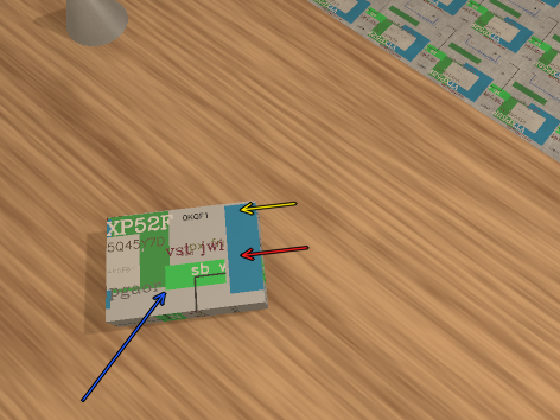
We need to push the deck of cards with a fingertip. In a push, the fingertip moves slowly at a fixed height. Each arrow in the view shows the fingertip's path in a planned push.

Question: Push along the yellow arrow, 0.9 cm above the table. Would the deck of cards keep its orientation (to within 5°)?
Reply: No

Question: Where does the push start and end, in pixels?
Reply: From (295, 203) to (242, 209)
